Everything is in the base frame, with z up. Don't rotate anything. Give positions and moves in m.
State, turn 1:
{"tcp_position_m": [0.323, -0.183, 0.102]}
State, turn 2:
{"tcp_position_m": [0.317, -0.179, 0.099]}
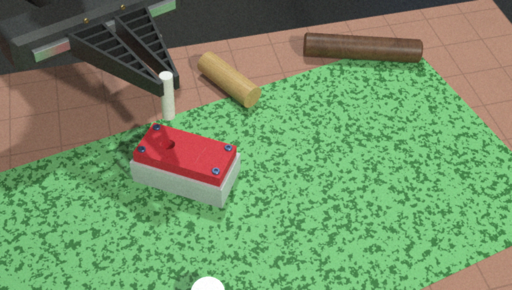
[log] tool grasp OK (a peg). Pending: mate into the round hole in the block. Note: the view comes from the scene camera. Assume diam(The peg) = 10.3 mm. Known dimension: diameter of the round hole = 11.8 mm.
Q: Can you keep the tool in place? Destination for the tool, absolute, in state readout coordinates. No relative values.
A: [0.317, -0.179, 0.099]

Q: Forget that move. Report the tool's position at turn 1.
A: [0.323, -0.183, 0.102]
